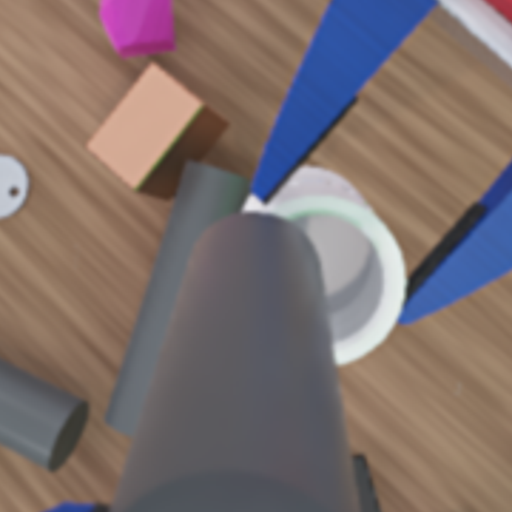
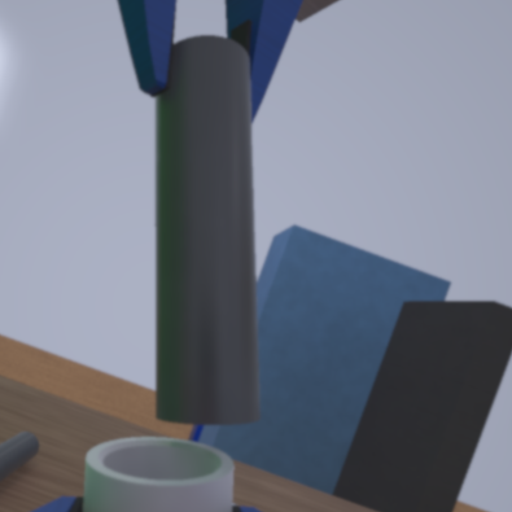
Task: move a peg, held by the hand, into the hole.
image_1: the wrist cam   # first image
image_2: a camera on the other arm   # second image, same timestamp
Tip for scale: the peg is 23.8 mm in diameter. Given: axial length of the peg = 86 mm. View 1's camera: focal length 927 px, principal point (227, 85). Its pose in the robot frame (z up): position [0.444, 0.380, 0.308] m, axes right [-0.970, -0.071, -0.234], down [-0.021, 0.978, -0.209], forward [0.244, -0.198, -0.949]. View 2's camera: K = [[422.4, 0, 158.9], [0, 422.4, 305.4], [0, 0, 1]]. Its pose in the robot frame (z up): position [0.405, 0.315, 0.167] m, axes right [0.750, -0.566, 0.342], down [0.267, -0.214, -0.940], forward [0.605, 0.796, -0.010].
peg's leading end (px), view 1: (254, 277)
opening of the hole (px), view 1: (318, 281)
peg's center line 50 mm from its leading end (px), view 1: (244, 408)
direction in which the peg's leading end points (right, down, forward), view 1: [0.05, -0.11, 0.99]
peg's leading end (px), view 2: (207, 417)
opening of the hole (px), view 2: (159, 457)
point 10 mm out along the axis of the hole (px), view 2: (162, 410)
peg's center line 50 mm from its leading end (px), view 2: (204, 206)
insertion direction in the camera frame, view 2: [-0.05, 1.00, -0.04]
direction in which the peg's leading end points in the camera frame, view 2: [0.00, 0.99, -0.12]
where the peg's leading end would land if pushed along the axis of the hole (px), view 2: (205, 451)
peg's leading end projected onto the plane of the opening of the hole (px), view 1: (254, 267)

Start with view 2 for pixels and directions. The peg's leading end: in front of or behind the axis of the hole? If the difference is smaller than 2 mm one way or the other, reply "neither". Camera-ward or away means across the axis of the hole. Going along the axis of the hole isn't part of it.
behind

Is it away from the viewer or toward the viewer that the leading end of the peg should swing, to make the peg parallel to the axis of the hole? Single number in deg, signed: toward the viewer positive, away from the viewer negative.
-5

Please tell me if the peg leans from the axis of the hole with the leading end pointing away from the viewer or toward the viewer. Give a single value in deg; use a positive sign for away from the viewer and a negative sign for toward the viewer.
-5

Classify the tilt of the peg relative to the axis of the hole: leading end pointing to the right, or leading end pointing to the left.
right

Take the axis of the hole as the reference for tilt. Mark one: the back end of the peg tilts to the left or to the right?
left
